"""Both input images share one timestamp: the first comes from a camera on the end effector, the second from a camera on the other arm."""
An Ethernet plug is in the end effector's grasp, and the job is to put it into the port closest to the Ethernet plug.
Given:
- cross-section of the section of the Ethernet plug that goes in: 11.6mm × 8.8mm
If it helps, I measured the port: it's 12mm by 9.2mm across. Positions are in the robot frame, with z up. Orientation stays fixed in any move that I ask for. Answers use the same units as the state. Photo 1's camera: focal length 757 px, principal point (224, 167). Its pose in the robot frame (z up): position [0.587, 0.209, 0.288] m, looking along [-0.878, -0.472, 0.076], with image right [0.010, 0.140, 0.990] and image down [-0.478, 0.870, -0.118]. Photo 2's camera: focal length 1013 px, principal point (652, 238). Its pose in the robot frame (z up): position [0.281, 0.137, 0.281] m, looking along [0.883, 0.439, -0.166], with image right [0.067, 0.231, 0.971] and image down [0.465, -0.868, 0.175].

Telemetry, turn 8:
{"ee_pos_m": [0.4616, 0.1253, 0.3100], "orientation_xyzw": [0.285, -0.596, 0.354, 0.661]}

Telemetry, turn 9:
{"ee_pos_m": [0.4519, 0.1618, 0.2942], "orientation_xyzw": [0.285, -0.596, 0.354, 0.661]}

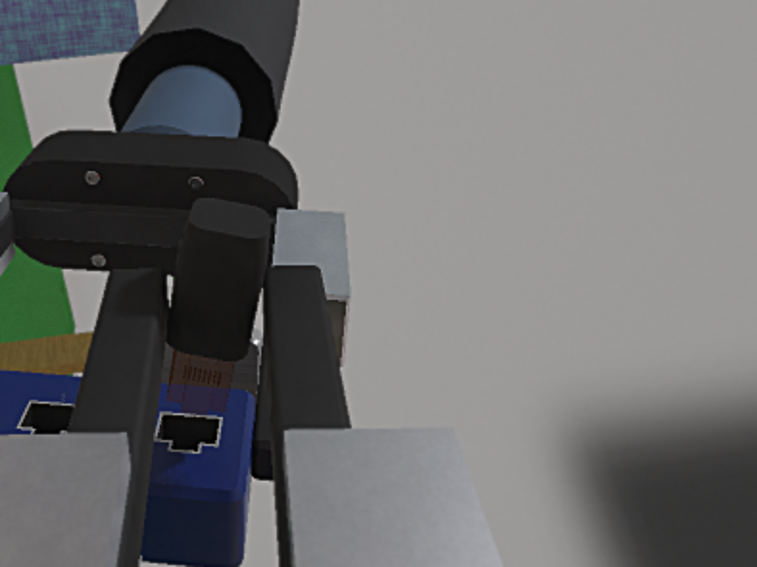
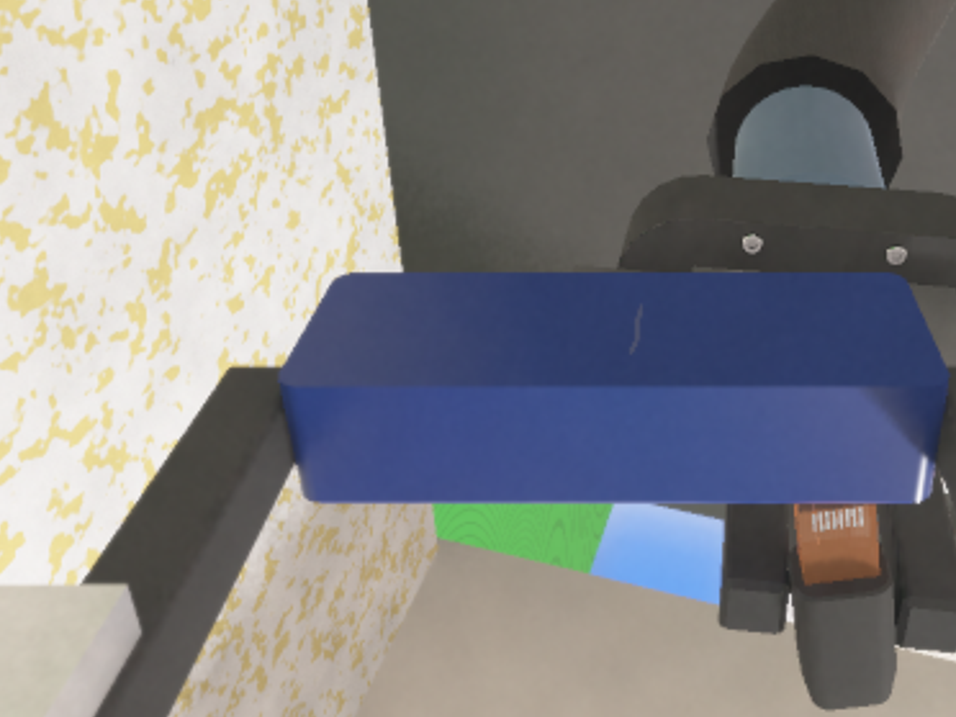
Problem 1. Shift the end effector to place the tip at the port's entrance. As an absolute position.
[0.4443, 0.1665, 0.2916]

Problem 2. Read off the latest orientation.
[0.285, -0.596, 0.354, 0.661]
